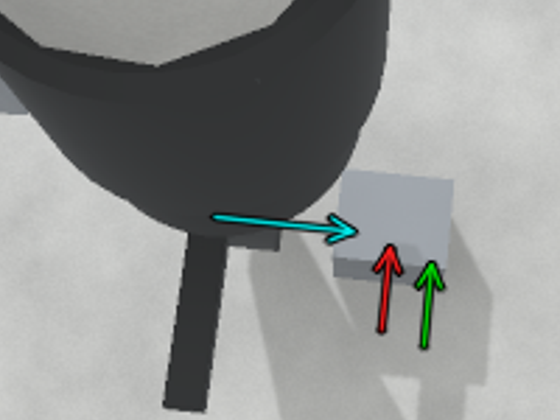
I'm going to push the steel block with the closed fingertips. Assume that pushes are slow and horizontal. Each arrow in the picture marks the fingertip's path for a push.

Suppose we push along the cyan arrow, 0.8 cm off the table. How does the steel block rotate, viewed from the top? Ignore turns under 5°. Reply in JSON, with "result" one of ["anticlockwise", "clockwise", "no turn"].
{"result": "no turn"}

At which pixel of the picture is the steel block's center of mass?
[392, 230]

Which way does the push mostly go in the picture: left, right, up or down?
right

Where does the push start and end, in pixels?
From [214, 216] to [352, 231]
